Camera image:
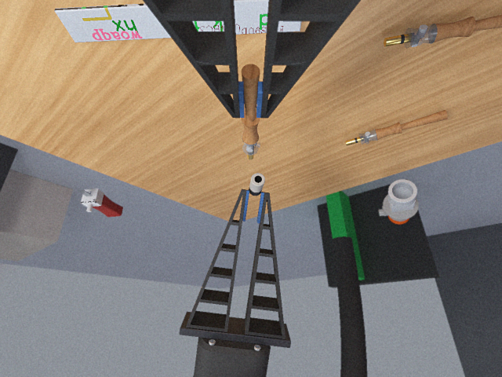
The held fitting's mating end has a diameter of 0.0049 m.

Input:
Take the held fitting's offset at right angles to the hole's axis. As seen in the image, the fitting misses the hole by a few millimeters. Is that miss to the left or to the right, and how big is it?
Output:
To the left, 8.8 mm
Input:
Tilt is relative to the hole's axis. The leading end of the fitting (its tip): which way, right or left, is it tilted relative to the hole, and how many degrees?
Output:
Right, 4.4°
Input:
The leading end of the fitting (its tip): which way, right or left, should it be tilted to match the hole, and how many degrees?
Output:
Left, 4.4°
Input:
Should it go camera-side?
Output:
Yes.
